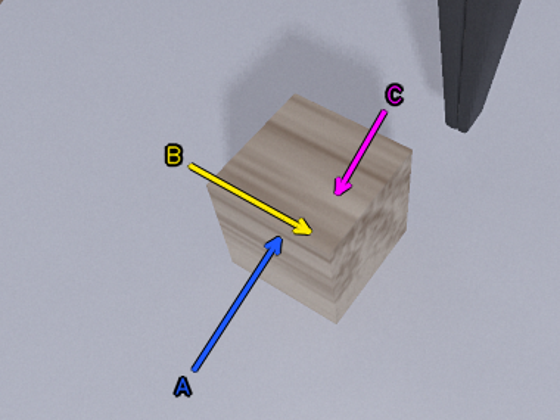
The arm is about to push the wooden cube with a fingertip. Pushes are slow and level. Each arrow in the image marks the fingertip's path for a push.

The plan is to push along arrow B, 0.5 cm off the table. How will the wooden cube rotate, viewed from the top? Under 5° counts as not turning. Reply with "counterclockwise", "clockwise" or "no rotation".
no rotation
